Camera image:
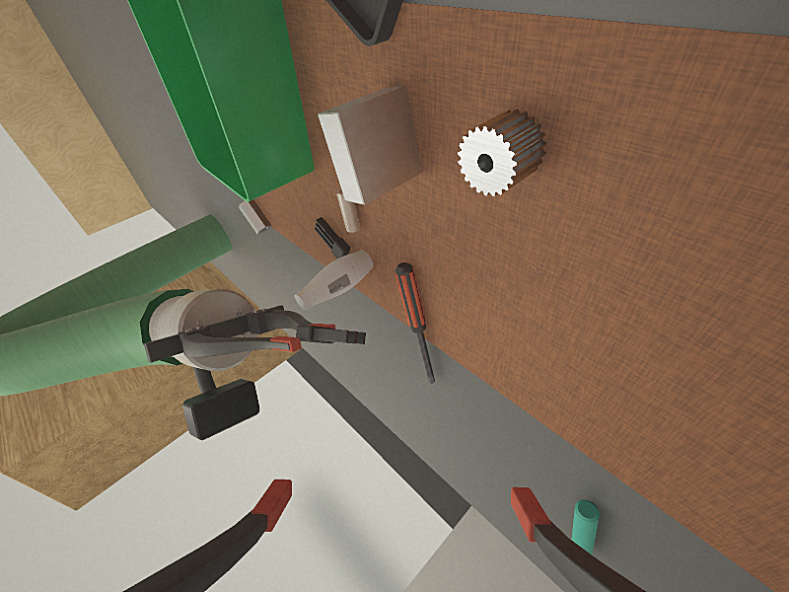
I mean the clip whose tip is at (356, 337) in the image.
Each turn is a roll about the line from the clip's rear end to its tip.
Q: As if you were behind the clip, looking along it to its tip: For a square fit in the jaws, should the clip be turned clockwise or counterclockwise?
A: clockwise
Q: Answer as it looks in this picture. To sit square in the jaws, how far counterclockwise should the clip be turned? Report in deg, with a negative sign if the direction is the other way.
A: 21.8
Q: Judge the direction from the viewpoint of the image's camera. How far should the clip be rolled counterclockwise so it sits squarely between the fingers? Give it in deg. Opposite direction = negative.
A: 21.8
